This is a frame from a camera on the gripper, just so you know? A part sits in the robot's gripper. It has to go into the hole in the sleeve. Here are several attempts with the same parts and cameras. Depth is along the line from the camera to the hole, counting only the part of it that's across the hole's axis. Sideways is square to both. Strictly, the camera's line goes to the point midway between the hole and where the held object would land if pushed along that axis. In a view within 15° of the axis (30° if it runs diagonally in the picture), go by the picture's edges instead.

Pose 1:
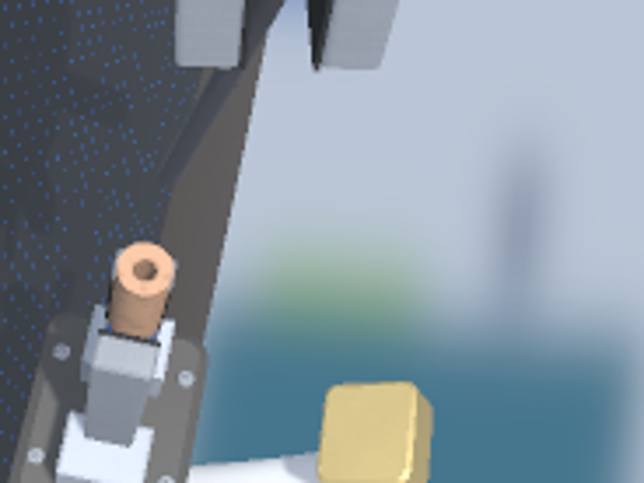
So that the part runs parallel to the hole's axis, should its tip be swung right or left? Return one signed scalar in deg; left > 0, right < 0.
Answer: -9
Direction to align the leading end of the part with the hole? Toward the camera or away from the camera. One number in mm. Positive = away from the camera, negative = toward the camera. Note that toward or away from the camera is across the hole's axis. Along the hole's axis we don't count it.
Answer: -3.1

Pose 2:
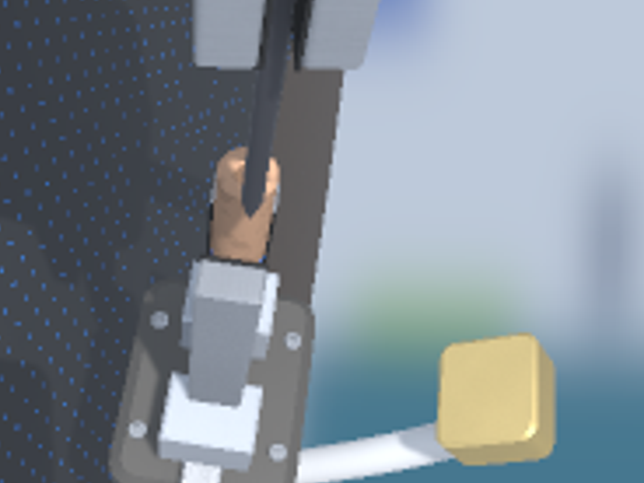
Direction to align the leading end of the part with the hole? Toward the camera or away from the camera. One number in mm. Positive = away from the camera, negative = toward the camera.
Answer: 10.4
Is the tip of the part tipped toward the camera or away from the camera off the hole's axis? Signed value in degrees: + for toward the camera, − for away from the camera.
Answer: 2

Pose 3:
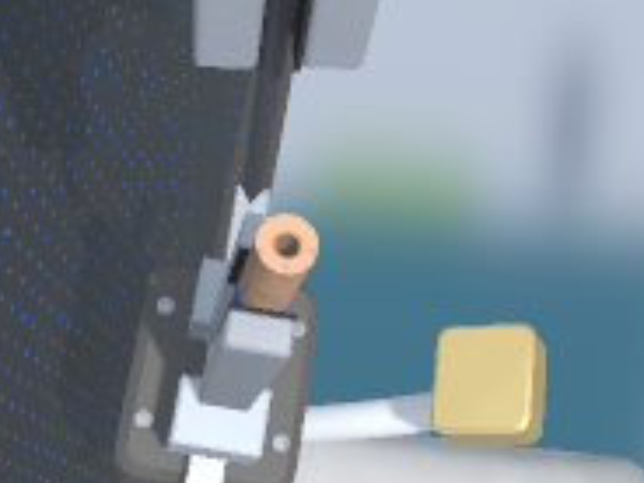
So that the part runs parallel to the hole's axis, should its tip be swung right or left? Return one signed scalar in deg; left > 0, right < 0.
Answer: 5
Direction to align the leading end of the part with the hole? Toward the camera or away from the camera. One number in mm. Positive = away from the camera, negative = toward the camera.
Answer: -2.9
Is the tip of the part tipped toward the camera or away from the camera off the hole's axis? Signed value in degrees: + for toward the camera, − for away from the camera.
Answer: 5

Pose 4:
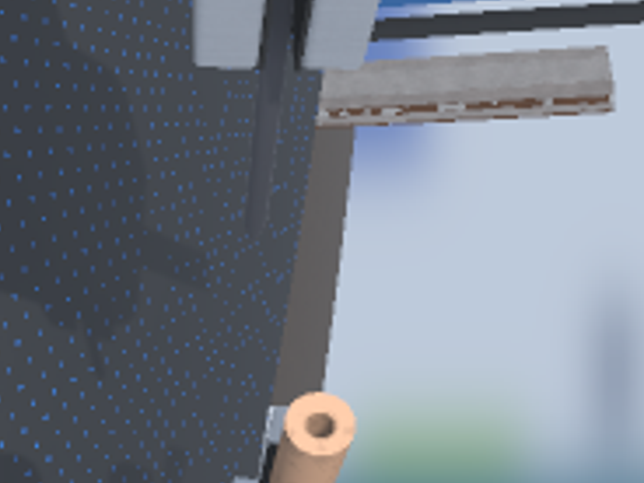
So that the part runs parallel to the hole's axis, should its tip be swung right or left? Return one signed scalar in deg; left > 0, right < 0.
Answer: 0
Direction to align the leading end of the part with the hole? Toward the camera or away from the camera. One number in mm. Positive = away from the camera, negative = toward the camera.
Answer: -26.8
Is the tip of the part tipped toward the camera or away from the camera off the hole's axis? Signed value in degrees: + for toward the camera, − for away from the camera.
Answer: 0

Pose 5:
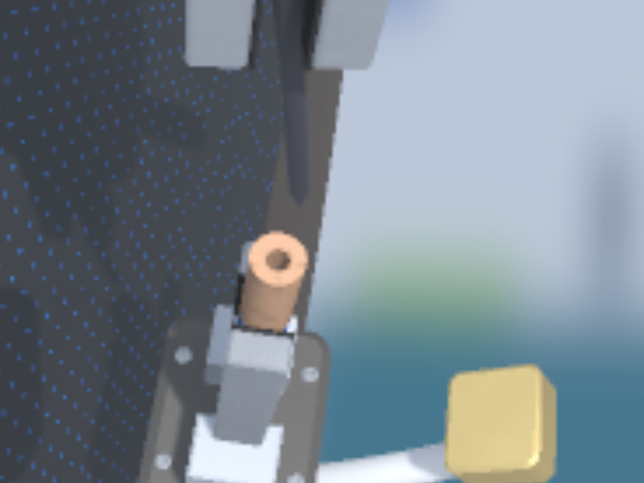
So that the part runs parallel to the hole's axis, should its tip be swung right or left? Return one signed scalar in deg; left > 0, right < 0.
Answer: 8
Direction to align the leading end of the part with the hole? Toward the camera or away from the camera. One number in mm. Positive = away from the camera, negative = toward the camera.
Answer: -0.6
